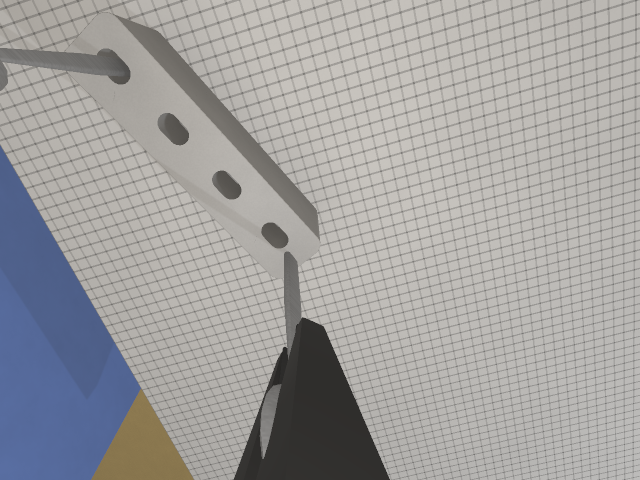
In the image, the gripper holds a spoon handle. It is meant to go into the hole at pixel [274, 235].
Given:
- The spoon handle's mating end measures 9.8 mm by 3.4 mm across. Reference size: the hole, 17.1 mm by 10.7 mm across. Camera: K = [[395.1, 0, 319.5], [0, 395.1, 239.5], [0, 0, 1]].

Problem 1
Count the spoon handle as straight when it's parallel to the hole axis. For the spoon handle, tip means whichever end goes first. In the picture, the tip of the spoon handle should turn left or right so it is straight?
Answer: right

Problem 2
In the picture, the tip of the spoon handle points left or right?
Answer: left

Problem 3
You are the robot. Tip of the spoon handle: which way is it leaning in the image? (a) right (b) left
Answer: b

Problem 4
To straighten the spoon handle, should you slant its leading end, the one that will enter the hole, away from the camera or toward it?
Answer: toward

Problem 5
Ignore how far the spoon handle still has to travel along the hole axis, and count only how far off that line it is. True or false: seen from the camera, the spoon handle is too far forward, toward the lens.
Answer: False

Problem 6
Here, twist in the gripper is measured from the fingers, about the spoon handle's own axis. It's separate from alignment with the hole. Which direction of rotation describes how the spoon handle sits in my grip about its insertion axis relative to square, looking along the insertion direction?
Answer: Clockwise

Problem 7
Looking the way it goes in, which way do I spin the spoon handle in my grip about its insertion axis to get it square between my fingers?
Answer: Counterclockwise

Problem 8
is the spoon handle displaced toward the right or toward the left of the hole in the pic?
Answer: toward the right

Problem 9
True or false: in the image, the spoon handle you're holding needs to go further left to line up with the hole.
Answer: True

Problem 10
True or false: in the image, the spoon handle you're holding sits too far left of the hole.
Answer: False
